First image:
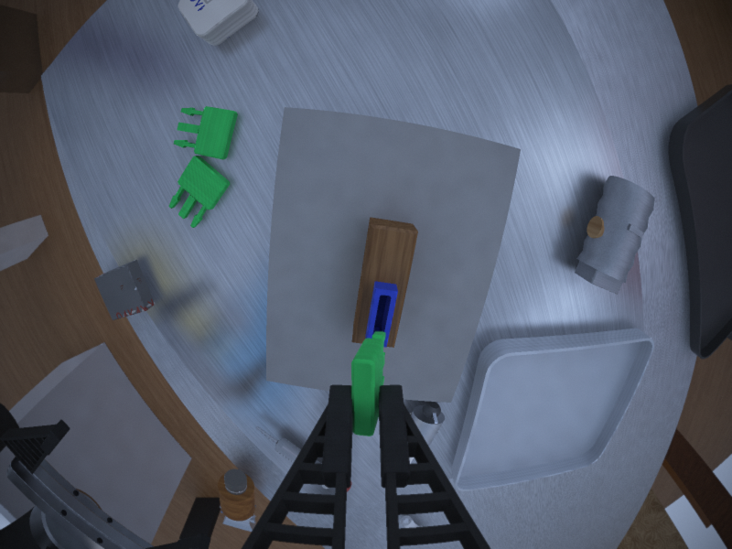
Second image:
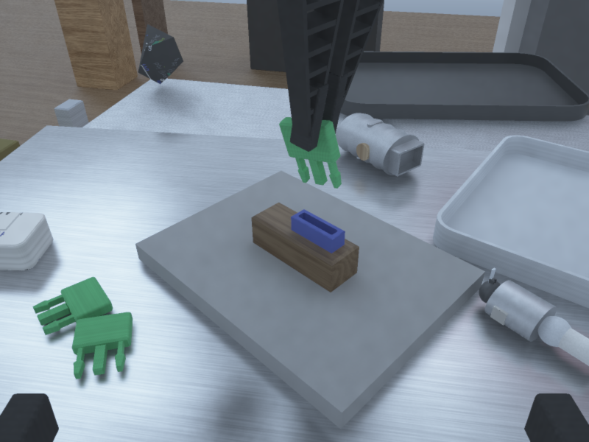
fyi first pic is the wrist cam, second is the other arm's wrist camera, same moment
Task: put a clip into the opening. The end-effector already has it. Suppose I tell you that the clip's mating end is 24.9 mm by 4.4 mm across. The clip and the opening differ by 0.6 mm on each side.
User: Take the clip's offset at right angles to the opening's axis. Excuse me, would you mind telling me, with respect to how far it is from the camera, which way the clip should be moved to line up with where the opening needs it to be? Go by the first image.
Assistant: Nearer the camera
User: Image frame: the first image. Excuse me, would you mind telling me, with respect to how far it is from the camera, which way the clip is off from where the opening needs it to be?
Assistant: Too far from the camera
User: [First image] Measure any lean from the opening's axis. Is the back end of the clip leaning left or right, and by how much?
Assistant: Left, 10°
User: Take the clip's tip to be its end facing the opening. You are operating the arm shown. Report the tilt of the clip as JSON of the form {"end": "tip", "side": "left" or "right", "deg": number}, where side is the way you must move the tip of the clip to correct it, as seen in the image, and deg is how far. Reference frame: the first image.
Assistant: {"end": "tip", "side": "left", "deg": 10}
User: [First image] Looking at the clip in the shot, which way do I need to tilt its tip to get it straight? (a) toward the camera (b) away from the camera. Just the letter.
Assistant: a
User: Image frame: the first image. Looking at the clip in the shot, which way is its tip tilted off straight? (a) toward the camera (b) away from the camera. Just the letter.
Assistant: b
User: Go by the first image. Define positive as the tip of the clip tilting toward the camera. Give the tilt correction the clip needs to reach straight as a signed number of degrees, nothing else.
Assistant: 11
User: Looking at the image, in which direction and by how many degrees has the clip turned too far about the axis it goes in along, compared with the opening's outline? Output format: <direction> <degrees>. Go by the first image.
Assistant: counterclockwise 9
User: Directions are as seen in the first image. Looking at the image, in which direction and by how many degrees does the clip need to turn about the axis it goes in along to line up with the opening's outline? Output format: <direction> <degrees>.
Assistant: clockwise 9
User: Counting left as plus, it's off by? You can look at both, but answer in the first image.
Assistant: 2 mm
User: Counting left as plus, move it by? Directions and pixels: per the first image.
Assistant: -2 mm
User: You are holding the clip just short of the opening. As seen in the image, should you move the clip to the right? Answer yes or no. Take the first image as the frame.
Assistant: Yes
